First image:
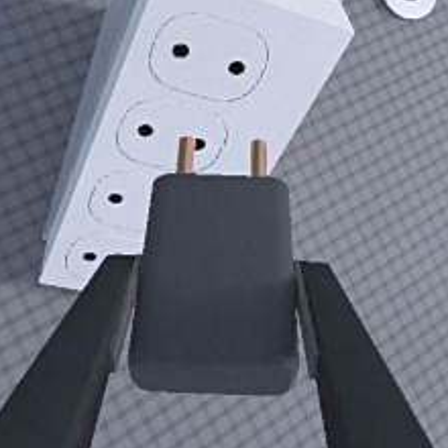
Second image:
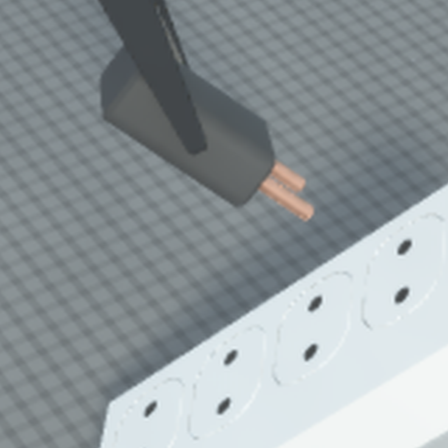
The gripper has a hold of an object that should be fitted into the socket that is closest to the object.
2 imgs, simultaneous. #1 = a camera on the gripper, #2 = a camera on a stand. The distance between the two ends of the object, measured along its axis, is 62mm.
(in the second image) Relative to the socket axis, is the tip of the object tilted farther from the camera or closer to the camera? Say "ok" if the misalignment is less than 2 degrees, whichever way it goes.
Closer

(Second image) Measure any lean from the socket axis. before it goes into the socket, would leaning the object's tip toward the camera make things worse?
yes

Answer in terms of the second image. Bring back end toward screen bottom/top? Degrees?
Toward screen top, 6°

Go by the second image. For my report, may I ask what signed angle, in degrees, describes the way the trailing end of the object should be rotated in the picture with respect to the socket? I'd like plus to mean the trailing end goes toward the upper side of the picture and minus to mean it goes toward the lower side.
+6°

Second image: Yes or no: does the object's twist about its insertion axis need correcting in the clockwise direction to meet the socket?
Yes

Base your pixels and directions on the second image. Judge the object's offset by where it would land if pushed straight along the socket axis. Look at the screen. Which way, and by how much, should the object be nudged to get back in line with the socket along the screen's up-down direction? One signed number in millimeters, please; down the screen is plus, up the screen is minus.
-2.6 mm

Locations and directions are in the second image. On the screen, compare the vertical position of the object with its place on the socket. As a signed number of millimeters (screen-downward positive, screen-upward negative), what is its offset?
+2.6 mm

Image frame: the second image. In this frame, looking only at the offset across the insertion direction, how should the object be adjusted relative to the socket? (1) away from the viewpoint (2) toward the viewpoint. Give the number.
1

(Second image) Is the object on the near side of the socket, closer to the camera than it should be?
Yes
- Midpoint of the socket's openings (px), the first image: [209, 59]
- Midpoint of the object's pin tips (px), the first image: [222, 141]
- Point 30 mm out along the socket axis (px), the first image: [215, 119]
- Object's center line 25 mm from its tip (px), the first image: [219, 220]
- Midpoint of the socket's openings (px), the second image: [403, 270]
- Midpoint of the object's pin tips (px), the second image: [305, 200]
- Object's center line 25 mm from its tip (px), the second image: [230, 149]
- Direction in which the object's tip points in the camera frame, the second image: [0.80, 0.56, 0.23]
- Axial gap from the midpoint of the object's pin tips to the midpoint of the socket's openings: 36.6 mm
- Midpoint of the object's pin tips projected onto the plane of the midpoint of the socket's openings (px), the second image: [398, 279]
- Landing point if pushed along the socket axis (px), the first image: [214, 65]
